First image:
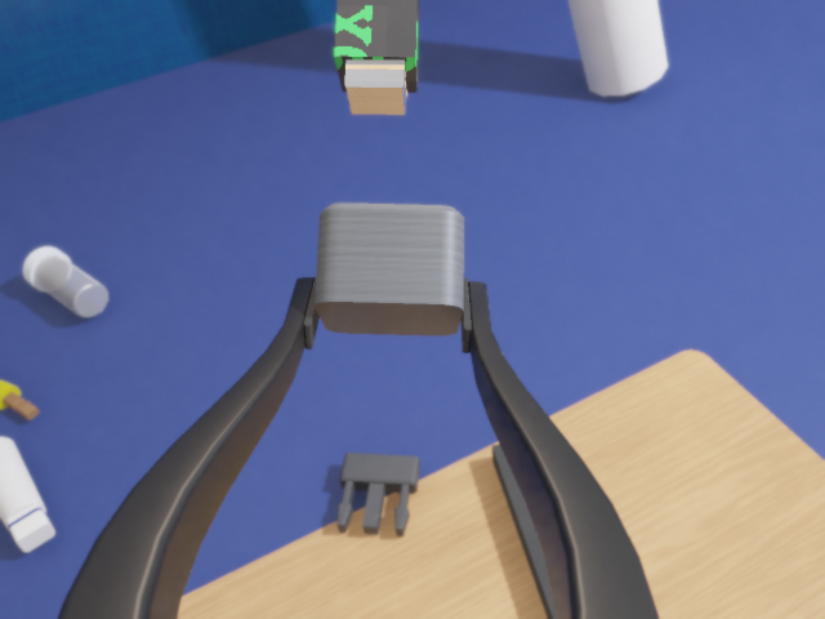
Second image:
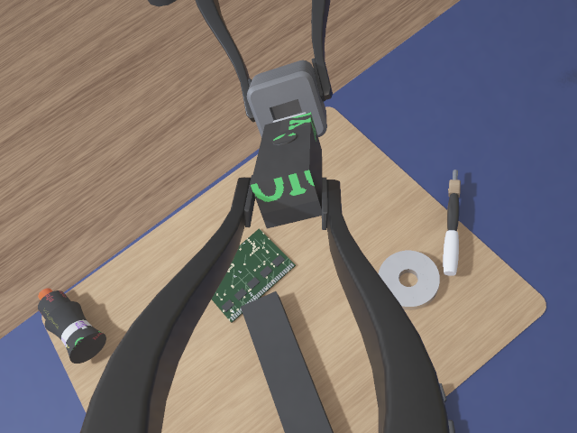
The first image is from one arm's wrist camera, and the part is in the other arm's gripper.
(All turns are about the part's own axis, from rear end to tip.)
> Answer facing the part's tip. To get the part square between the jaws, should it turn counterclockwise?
Yes

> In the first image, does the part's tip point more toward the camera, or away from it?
Toward

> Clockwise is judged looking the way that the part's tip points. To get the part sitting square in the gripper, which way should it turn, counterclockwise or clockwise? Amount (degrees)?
17° clockwise

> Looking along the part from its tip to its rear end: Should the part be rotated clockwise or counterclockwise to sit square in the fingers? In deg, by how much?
17° counterclockwise

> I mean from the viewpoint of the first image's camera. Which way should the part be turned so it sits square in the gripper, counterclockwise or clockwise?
Counterclockwise
